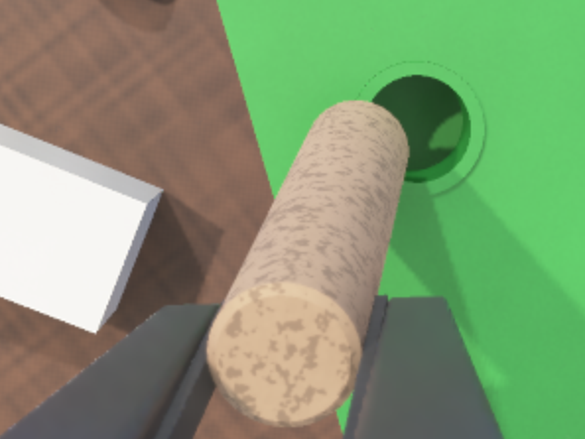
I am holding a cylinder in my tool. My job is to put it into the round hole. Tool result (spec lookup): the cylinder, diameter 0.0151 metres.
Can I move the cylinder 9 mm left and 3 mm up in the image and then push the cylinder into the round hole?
Not yet. That move goes the wrong way. Tilt the cylinder's rear end 5 deg right and 9 deg up in the image, pivoting on its tip. Shift the cylinder 9 mm right and 3 mm up in the image. Then slide it straight in.
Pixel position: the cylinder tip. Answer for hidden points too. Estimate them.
[357, 149]
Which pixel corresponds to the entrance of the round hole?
[417, 129]
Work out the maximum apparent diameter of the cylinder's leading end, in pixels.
89 px
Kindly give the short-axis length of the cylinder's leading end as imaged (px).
85 px
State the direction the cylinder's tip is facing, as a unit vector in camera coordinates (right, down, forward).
[0.00, -0.32, 0.95]
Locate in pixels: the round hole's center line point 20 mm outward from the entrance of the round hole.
[422, 138]
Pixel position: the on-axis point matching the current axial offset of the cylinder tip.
[418, 131]
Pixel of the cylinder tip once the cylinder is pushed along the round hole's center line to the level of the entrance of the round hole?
[357, 146]
